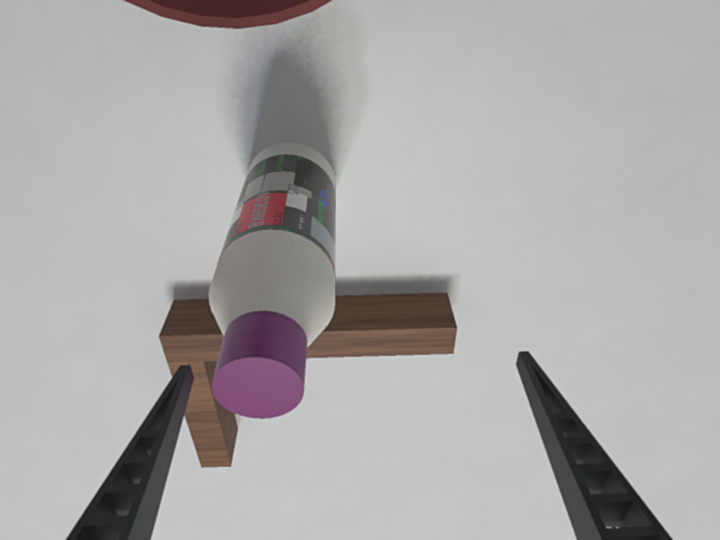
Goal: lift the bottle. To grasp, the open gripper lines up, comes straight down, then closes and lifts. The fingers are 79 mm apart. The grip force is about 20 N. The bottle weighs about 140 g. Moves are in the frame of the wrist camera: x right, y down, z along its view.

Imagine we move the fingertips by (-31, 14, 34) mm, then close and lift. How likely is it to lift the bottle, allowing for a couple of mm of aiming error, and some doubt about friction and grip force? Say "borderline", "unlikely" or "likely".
borderline

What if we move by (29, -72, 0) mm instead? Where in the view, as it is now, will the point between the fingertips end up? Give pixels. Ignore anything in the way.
(473, 70)

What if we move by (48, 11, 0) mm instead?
(552, 409)
